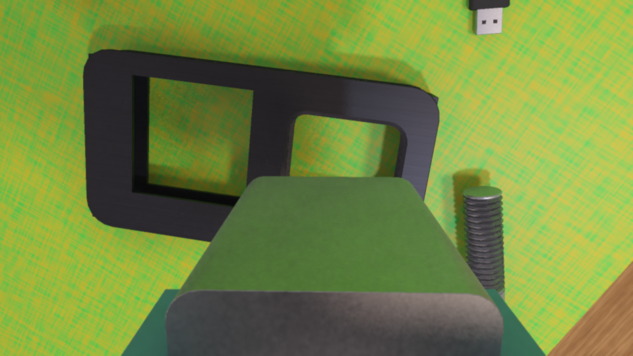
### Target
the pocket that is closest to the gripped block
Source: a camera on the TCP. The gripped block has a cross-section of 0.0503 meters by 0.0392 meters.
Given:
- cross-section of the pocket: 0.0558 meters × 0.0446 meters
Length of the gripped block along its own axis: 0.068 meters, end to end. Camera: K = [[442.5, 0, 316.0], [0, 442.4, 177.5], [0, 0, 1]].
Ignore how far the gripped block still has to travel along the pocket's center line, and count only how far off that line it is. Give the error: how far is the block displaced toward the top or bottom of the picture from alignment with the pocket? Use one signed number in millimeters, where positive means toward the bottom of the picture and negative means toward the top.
+2.0 mm
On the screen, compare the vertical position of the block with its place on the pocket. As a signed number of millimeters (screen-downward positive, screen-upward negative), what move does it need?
-2.0 mm
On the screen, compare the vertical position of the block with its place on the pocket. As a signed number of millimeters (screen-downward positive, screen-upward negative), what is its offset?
+2.0 mm
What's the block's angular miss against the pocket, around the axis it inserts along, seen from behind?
6.6 degrees counterclockwise
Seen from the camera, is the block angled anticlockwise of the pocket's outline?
Yes
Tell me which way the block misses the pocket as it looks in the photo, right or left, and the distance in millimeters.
Right, 1.2 millimeters
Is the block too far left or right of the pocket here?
right
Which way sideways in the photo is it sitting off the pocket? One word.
right
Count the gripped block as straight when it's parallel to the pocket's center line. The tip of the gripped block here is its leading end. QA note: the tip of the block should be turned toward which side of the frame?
Right
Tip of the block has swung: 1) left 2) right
1
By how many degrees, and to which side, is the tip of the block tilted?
4.8° to the left
